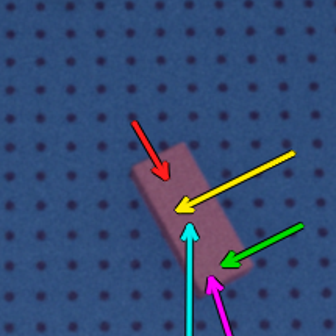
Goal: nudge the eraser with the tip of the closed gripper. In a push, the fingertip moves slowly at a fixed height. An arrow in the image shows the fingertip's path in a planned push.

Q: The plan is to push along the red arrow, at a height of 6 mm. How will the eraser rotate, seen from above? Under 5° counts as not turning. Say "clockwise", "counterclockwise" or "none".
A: none
